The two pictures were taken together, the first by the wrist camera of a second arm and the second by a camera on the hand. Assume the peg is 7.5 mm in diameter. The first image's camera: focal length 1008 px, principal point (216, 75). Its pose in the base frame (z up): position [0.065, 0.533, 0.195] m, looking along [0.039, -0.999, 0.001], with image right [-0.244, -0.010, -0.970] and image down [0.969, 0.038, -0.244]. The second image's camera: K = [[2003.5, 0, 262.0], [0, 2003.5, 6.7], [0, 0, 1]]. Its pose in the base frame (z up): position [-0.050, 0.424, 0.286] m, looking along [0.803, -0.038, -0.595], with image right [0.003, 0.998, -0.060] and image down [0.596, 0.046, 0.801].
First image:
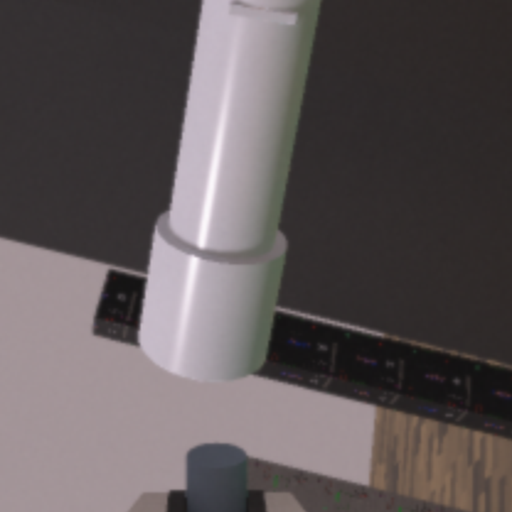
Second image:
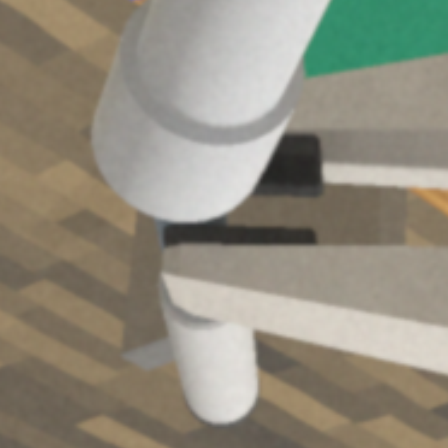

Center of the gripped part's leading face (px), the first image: (202, 346)
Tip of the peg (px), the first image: (216, 454)
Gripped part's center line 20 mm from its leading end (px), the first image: (227, 197)
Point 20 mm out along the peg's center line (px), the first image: (216, 295)
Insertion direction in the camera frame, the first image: [0.00, 1.00, 0.04]
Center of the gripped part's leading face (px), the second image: (178, 142)
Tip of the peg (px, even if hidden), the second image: (182, 171)
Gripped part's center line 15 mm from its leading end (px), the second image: (211, 63)
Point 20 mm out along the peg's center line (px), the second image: (170, 101)
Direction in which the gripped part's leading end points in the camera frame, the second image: [-0.22, 0.50, 0.84]
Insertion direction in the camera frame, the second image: [0.02, 0.38, 0.92]
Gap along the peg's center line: 13.8 mm
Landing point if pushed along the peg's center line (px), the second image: (186, 188)
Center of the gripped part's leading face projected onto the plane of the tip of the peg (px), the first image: (202, 456)

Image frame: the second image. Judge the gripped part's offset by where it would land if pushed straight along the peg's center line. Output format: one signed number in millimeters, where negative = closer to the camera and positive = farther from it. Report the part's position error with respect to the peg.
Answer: -1.8

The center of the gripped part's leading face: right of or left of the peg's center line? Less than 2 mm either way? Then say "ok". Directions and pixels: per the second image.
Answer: ok

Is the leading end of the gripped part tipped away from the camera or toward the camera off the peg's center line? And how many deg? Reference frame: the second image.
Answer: Toward, 6°

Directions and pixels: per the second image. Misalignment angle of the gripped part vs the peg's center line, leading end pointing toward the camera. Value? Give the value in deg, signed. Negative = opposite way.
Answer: 6

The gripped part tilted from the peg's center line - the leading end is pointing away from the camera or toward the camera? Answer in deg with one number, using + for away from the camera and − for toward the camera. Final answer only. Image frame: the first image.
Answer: 14

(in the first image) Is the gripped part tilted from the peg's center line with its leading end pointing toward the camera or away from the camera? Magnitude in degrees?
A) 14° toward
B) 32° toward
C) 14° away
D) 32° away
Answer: C
